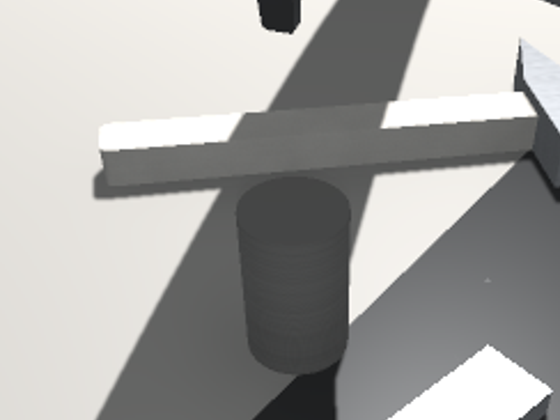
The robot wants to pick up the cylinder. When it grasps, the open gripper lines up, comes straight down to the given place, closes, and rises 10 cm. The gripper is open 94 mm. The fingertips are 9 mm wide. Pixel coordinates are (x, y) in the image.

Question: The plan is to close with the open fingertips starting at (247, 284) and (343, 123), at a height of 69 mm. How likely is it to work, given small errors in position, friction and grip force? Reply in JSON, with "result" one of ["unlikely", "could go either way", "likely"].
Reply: {"result": "unlikely"}
